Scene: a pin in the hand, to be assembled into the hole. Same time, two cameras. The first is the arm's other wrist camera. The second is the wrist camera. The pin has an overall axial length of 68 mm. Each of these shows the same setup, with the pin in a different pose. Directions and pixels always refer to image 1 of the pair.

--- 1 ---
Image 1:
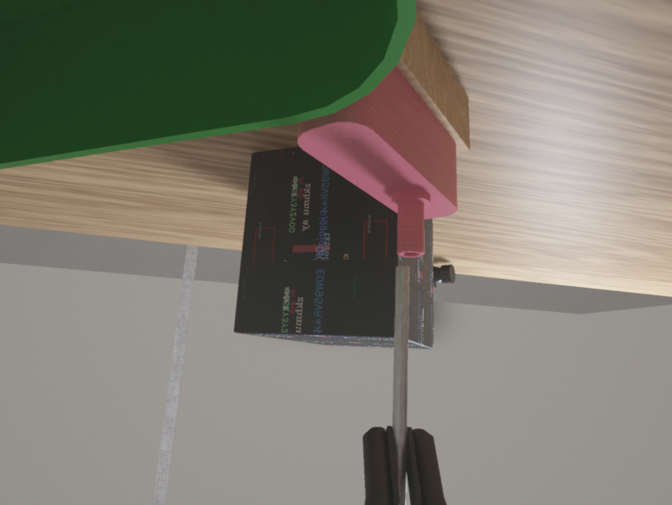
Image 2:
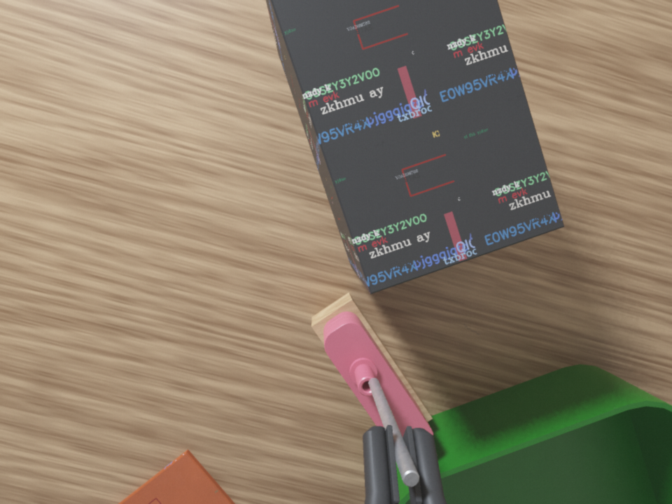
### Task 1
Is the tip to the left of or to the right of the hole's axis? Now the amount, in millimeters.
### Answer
Left, 2.4 mm
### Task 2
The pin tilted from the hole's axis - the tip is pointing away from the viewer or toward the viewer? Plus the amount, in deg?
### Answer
Toward, 1.3°
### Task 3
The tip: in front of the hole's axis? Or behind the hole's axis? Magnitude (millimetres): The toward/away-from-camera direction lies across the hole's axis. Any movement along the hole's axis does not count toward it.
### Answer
Behind, 2.6 mm
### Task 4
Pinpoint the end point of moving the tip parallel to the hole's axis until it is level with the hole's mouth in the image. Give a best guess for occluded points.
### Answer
[402, 256]

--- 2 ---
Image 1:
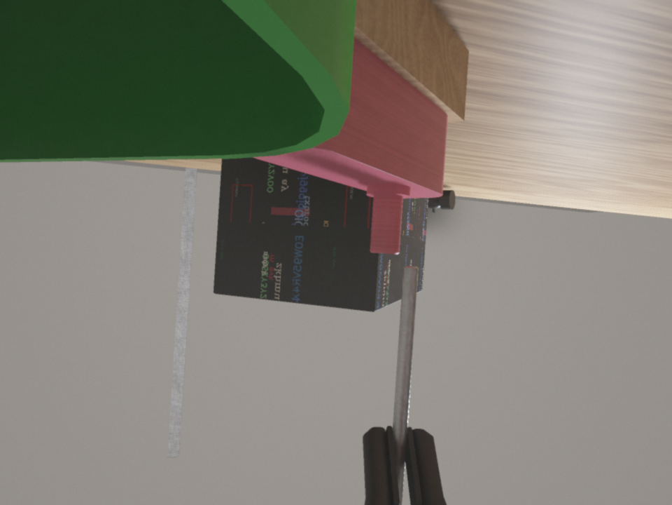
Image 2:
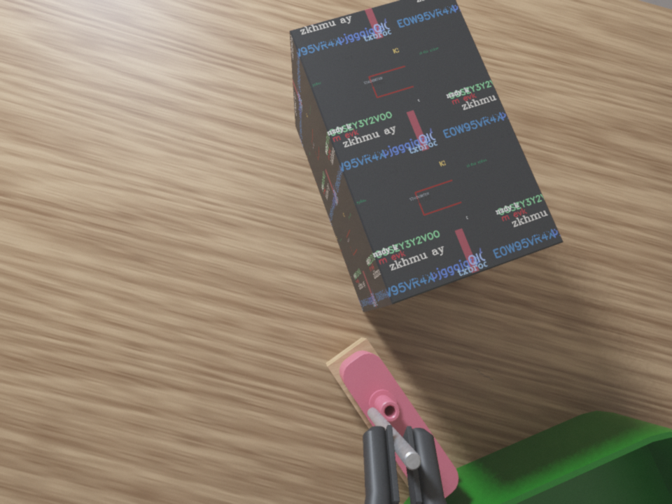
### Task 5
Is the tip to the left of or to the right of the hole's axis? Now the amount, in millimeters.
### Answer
Right, 7.6 mm
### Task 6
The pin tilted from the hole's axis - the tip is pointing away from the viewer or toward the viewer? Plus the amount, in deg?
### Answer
Toward, 1.0°
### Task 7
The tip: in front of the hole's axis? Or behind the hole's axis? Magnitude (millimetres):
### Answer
Behind, 1.3 mm
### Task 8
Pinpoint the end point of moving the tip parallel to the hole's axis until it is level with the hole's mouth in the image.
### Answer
[411, 255]

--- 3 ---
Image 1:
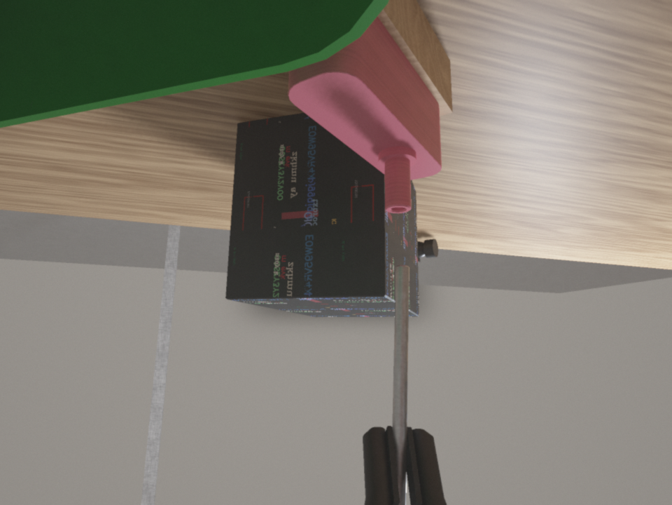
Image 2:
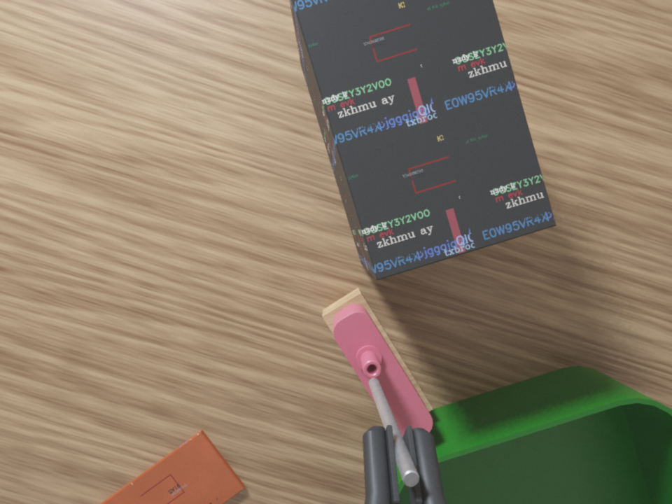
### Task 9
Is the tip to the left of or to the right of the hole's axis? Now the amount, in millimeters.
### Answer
Right, 1.1 mm
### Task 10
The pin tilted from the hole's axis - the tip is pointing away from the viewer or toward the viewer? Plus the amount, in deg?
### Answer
Away, 0.6°
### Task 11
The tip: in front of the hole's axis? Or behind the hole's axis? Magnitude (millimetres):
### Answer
Behind, 0.7 mm
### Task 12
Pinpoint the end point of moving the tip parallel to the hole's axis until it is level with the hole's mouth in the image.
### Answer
[401, 210]
